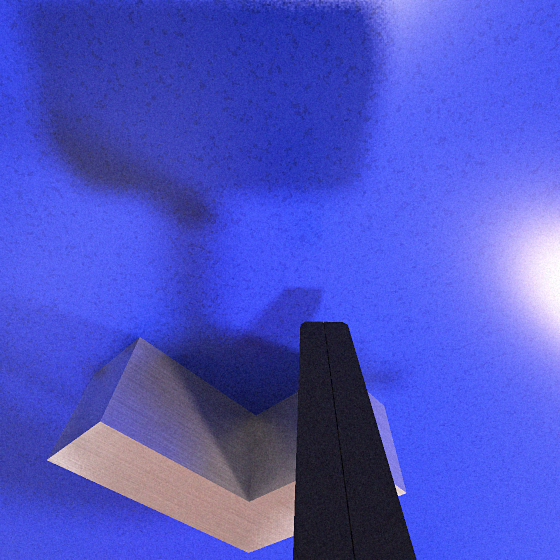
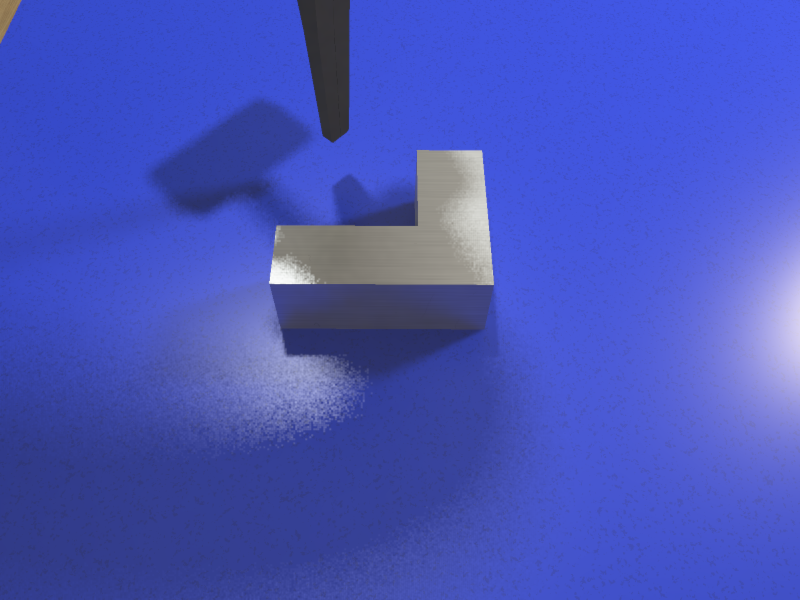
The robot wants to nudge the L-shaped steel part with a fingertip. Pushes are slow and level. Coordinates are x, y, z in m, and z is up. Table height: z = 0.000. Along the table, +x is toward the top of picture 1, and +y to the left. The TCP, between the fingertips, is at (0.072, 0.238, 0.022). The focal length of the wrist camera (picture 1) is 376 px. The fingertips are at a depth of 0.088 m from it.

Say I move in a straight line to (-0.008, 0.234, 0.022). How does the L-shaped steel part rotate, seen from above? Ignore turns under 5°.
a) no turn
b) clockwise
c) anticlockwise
b

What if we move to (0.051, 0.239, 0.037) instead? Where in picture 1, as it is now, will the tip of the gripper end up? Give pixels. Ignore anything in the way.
(316, 438)

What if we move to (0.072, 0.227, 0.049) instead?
(394, 430)

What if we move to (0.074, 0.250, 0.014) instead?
(271, 301)
